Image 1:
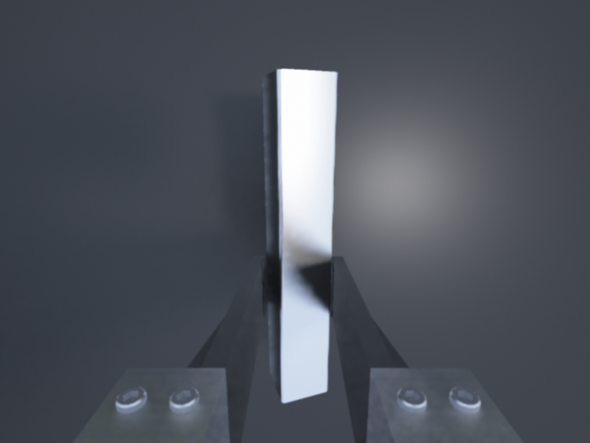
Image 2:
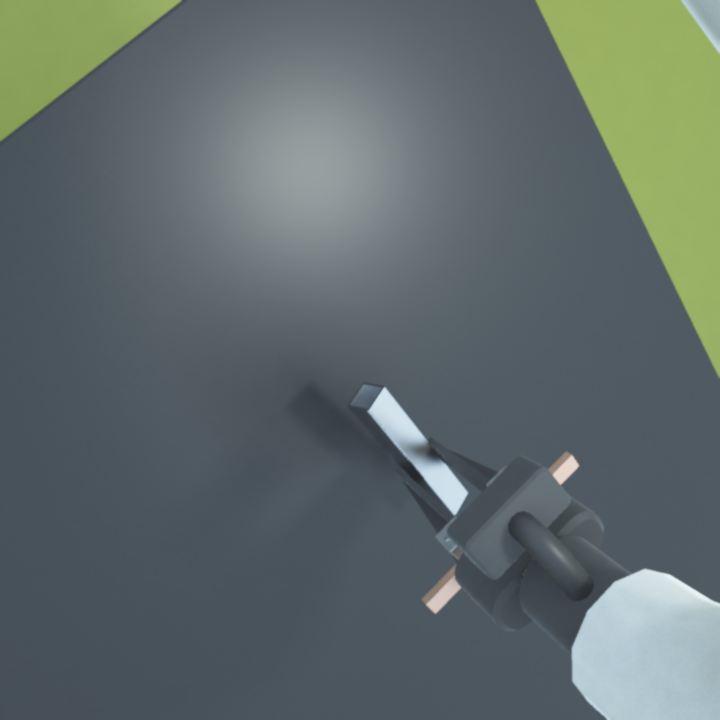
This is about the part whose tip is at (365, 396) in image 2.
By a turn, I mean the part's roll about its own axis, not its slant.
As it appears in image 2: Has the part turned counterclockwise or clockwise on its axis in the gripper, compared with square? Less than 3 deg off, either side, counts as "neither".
counterclockwise
